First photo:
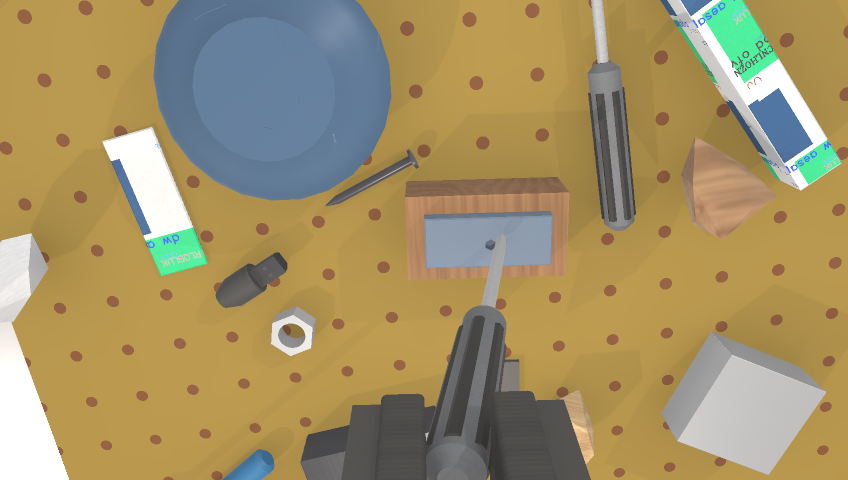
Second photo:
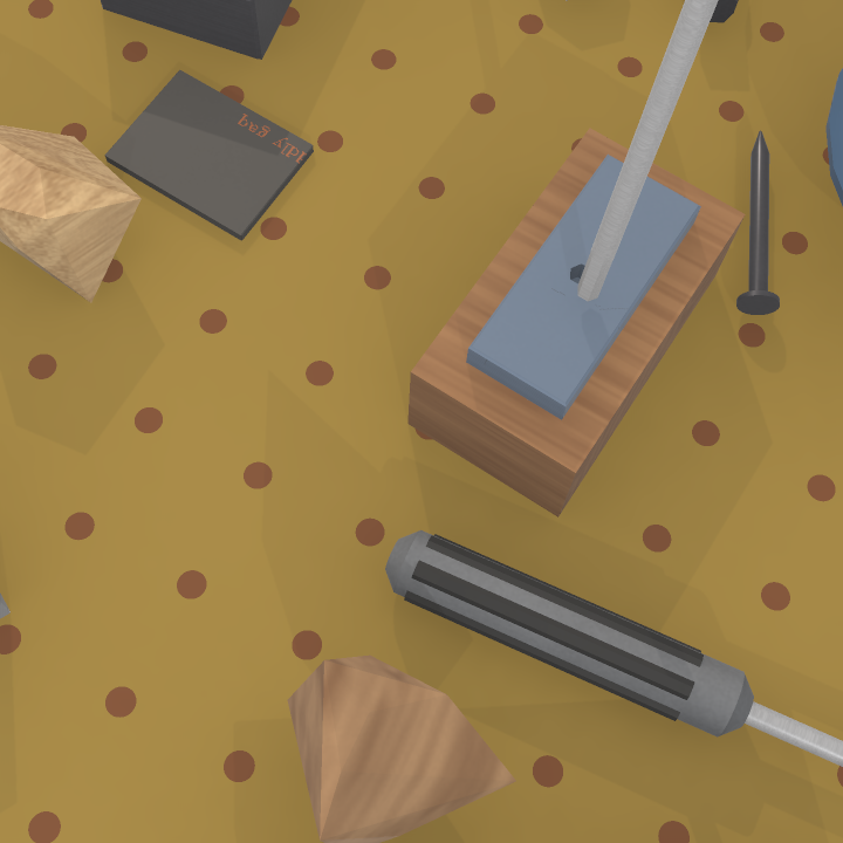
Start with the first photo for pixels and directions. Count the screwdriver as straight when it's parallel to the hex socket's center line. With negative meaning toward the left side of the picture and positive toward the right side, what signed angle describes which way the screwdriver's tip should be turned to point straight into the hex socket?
-10°

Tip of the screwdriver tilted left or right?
Right

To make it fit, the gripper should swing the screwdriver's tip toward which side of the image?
Left

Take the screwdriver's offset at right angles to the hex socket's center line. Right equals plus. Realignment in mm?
-4.3 mm

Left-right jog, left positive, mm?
4.3 mm

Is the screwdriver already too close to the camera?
Yes

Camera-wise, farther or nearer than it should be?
Nearer
